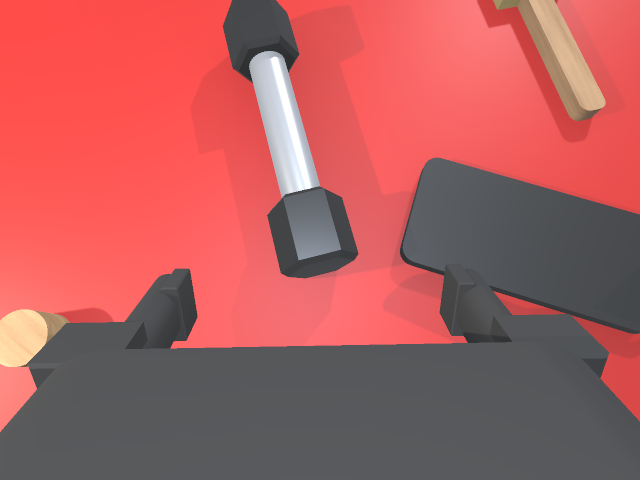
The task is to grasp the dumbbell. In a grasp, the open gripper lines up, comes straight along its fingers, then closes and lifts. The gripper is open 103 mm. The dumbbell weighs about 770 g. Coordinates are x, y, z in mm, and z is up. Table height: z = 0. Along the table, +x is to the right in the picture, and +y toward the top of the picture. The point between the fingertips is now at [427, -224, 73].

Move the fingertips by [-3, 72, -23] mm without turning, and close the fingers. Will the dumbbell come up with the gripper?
No.
